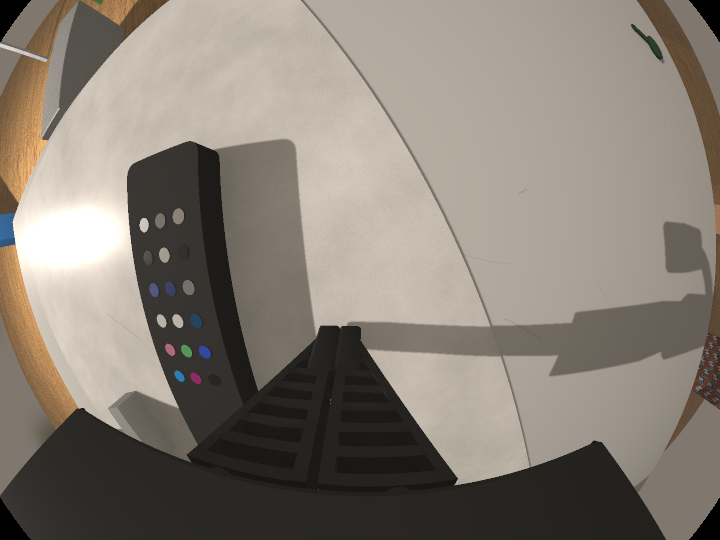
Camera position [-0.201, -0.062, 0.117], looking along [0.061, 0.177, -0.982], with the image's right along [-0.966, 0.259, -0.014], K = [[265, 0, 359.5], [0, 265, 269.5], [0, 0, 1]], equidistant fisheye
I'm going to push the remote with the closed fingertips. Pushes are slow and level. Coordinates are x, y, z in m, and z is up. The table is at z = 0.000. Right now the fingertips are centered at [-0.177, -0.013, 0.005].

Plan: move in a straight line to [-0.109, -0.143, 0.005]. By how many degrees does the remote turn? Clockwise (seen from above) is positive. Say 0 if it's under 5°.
-17
